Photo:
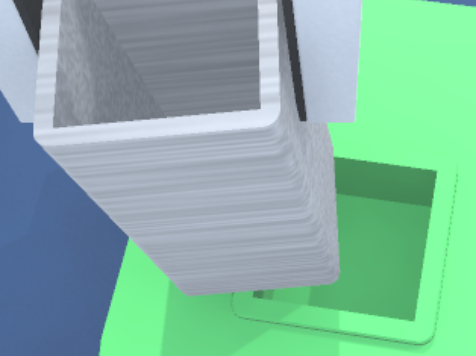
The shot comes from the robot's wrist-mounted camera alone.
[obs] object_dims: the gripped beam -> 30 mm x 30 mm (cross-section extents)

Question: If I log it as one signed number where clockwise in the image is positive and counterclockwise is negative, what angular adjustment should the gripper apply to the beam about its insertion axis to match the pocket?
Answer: 13°

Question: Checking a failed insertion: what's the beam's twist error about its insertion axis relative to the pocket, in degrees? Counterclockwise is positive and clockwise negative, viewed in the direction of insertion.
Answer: 13°

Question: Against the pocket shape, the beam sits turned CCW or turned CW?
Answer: CCW

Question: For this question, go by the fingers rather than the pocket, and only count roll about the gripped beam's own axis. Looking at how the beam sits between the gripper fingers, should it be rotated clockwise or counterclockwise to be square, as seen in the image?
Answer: Clockwise

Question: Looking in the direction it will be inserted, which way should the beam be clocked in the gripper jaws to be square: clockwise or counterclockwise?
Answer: Clockwise

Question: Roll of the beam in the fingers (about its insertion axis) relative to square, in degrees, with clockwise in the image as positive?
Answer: -4°

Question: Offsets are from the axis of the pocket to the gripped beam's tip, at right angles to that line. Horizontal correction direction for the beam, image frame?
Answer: right

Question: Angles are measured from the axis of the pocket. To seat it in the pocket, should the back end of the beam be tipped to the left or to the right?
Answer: right

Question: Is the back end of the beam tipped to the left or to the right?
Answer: left

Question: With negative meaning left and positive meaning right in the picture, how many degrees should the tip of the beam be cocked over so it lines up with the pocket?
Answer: -2°

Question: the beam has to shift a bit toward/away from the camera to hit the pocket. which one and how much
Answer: toward, 8 mm
